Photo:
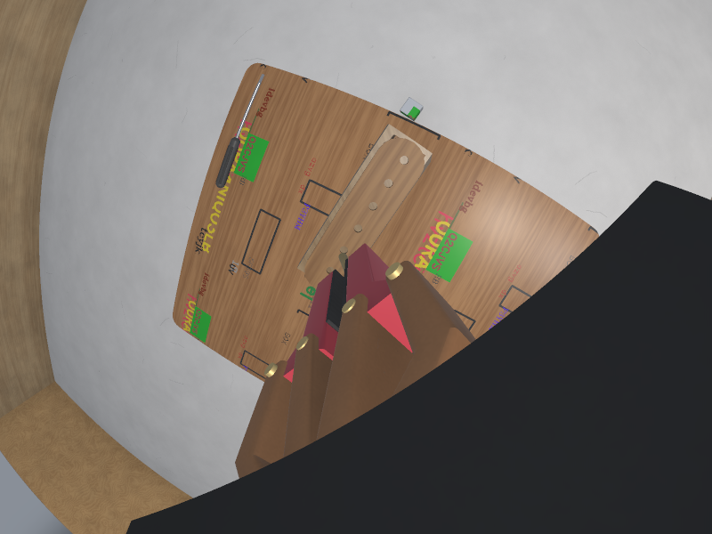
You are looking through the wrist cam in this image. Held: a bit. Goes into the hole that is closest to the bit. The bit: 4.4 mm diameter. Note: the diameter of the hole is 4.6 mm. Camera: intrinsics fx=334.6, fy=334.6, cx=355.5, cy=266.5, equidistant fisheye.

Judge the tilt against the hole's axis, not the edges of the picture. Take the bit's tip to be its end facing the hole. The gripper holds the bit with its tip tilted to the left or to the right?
The tip is tilted to the left.

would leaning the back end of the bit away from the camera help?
yes

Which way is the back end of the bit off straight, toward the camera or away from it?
Toward the camera, by 8°.

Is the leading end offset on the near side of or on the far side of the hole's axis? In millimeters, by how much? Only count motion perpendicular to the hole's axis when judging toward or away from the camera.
Near side, 1 mm

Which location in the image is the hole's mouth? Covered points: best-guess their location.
[343, 250]

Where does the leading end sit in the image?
[342, 256]

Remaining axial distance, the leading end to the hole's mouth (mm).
11 mm

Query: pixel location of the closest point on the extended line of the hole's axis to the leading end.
[342, 257]

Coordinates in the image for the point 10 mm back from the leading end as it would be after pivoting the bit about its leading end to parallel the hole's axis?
[341, 264]

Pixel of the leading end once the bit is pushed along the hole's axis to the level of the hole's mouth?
[343, 249]
